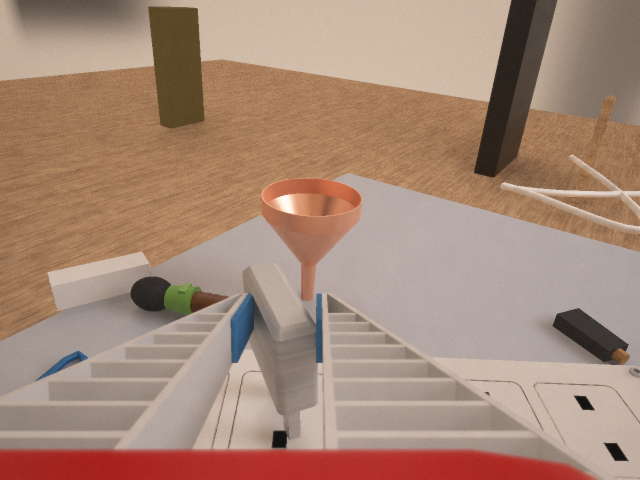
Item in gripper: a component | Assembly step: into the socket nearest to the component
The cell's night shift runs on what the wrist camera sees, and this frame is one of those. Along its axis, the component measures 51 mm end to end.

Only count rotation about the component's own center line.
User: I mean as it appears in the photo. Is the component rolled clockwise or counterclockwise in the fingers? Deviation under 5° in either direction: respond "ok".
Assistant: counterclockwise
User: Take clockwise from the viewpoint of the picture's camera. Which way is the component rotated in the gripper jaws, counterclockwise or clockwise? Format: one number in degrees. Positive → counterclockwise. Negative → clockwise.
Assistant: +22
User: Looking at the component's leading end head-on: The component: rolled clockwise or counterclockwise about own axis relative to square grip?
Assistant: clockwise
